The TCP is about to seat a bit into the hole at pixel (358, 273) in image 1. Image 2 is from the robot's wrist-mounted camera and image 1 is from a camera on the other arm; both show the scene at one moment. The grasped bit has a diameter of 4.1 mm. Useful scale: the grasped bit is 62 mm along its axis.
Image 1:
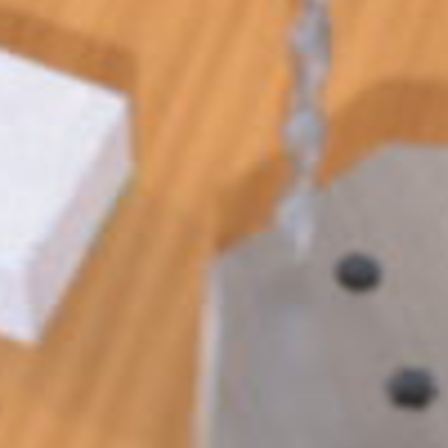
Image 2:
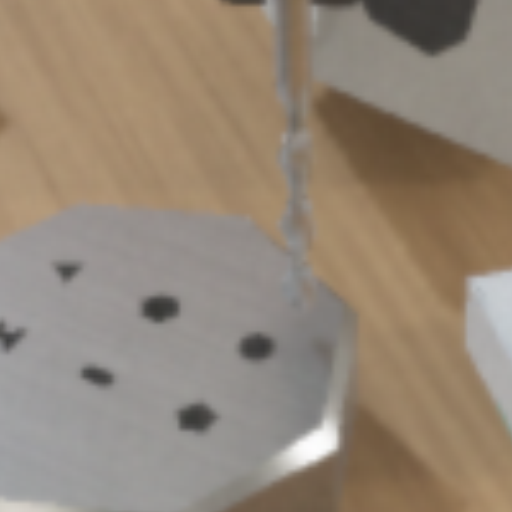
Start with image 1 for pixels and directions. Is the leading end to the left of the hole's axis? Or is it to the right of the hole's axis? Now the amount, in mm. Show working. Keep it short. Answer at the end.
Leading end at (291, 245), hole at (358, 273)
Gap along the axis ≈ 3.5 mm
Pushed straight in, it lands at (290, 269)
Its miss has a component of 67.6 px left
Scale that way ≈ 10.74 px/mm
Offset = 67.6 / 10.74 = 6.3 mm
Answer: 6.3 mm left
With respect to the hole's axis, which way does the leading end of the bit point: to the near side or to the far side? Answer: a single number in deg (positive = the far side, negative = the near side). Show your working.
Leading end at (291, 245)
20 mm back along its center line: (304, 86)
If it were straight, that would be at (297, 91)
The difference has a component of 6.0 px to the far side
At about 9.24 px/mm, that's 6.0 / 9.24 = 0.6 mm
Its tail end leans asin(0.6 / 20) = 2° that way, so its leading end points to the near side
Answer: -2
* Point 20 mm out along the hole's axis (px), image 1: (369, 124)
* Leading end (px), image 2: (298, 302)
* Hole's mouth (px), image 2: (256, 347)
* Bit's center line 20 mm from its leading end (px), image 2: (295, 175)
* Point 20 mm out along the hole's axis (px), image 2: (252, 218)
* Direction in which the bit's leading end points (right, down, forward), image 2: [0.02, 0.68, 0.73]
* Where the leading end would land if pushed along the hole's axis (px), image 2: (299, 324)
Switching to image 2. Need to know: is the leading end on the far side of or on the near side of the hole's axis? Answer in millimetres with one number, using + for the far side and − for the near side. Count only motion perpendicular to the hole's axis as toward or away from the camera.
3.7
